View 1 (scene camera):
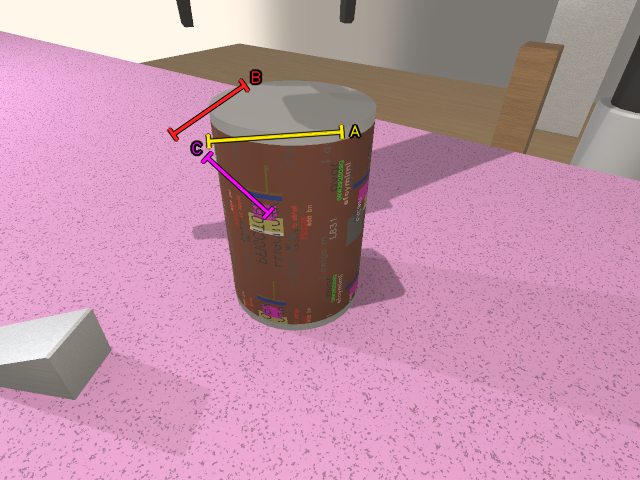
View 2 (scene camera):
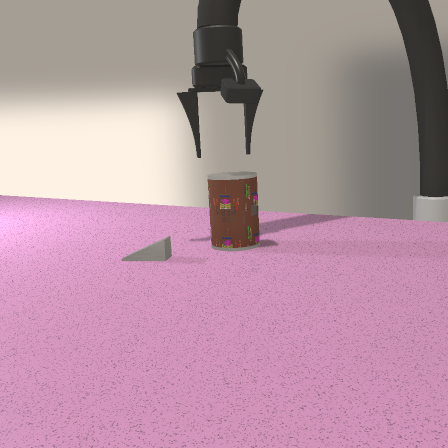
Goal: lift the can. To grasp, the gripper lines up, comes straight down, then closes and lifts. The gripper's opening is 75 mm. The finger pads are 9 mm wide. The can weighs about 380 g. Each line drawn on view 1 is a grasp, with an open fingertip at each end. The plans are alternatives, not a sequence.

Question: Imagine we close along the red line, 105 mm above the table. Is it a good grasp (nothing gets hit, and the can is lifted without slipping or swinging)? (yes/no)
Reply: no

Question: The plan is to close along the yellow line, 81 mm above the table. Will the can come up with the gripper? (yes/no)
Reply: no
